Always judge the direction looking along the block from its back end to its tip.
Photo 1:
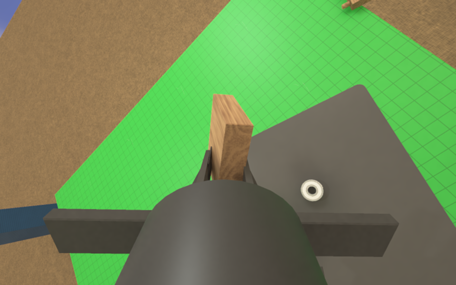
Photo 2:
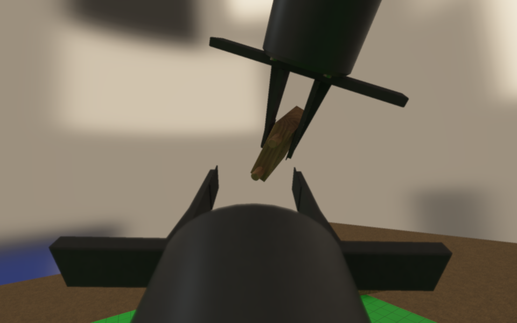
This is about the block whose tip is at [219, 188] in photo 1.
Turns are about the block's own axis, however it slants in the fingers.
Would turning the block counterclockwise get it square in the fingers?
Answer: No
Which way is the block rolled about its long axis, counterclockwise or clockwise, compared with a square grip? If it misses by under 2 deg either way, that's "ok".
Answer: Counterclockwise
